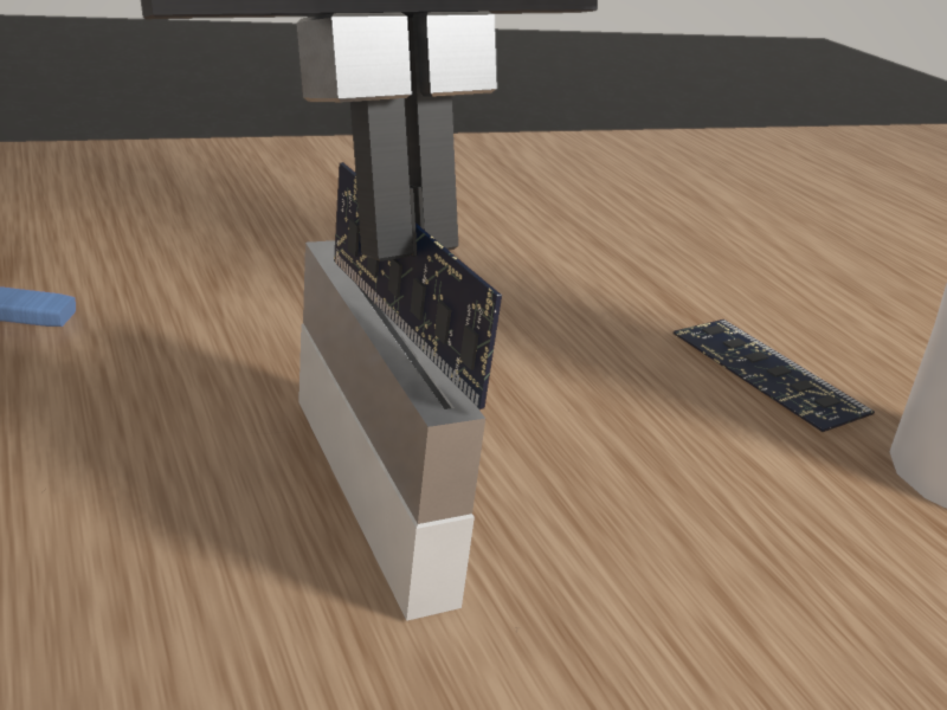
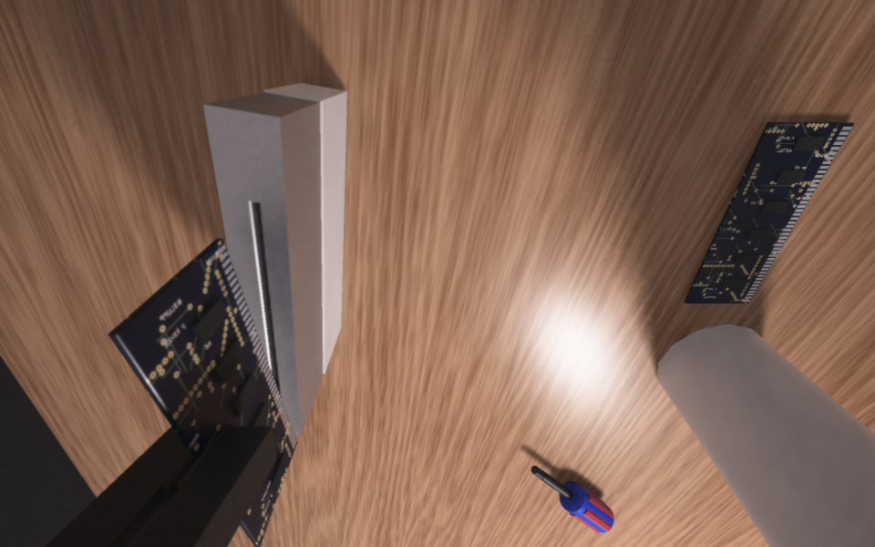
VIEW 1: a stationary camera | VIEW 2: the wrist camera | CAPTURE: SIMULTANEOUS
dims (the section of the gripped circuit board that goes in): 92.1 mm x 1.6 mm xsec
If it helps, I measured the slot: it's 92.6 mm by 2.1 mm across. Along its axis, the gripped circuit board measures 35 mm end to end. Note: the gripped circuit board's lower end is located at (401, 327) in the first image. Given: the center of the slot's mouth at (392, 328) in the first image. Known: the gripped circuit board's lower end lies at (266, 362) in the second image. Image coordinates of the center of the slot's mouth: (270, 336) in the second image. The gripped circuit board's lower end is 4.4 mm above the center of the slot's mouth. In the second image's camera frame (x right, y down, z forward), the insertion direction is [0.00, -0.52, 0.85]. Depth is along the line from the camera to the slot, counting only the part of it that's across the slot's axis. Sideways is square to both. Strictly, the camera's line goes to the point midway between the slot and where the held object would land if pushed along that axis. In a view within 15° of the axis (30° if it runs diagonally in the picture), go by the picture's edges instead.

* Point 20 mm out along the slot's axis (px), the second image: (240, 385)
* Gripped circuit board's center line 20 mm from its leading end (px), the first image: (406, 268)
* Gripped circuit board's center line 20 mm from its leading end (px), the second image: (236, 417)
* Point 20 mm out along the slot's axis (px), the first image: (396, 269)
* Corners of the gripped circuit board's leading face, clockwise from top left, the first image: (336, 265), (341, 264), (480, 404), (475, 405)
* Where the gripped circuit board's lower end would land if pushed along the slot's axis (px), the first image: (400, 340)
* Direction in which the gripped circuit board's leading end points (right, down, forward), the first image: [-0.12, 0.85, 0.51]
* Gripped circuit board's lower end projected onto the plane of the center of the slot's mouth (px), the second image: (271, 353)
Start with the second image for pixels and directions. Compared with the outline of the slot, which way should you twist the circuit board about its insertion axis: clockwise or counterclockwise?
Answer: Twist it clockwise.
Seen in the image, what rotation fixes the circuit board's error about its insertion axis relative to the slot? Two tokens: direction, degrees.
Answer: clockwise 8
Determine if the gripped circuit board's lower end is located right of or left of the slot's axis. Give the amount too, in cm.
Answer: Right, 0.31 cm
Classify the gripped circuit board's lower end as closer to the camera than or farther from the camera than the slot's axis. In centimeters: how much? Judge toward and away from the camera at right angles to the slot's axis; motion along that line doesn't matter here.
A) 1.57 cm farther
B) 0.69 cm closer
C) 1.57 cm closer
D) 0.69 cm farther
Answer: D
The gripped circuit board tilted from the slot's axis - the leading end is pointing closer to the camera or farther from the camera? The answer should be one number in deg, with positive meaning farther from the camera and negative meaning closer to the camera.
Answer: -2
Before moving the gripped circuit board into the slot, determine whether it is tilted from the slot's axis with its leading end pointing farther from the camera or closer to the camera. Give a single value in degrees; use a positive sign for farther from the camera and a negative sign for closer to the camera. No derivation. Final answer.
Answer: -2
